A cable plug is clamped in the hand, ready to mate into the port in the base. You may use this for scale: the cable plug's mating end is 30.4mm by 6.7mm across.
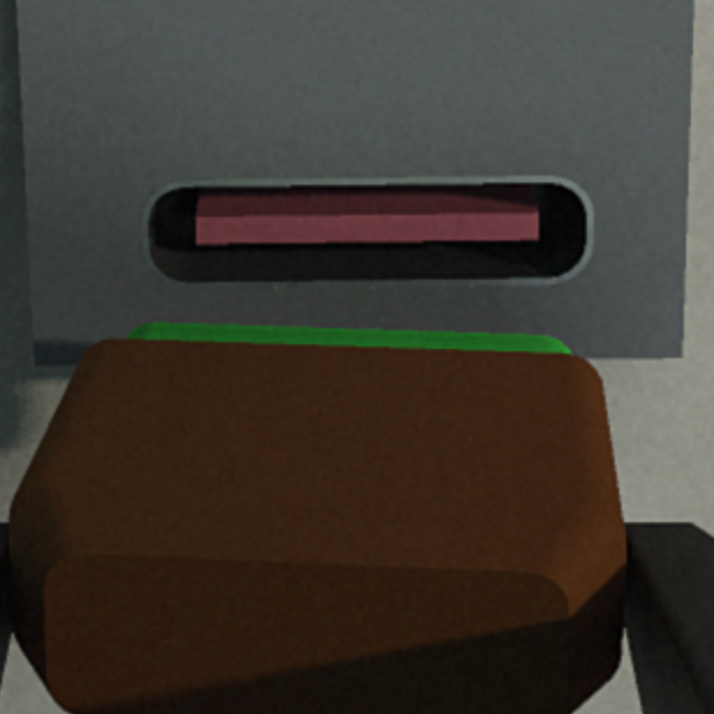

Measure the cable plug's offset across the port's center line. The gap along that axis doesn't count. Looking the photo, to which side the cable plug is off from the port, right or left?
Left
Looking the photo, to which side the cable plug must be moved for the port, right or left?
Right
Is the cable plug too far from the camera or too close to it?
Too far from the camera, by 6 mm.
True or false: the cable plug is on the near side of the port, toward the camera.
False
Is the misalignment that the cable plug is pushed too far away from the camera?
Yes
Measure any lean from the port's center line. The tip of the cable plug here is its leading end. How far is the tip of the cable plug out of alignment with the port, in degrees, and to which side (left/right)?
4 degrees, right
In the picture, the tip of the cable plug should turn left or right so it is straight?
left
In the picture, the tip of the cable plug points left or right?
right
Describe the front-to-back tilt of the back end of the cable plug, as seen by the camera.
Leaning toward the camera
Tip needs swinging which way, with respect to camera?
Toward the camera.
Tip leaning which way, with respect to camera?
Away from the camera.
